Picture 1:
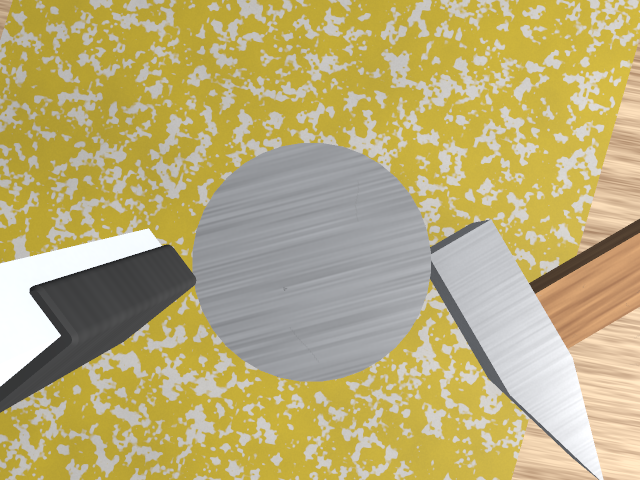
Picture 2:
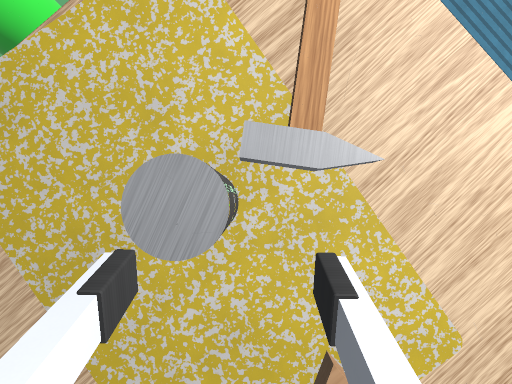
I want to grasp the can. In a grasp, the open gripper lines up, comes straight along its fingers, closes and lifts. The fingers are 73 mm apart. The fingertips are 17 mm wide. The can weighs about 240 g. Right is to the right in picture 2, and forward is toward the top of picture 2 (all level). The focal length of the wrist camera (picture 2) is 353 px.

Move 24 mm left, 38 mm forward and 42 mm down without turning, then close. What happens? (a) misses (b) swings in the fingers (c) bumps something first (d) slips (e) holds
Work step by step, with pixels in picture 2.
Open fingertips: (116, 182) and (254, 185)
Their height above the table: 121 mm
Way in: clear.
The fingers overlap it by 16 mm from their tips.
Width at the pads: 52 mm
Once gripped, the pads press on it head-on.
Weight: about 240 g
Center of mass: (196, 204)
The pads can hold that.
Answer: e
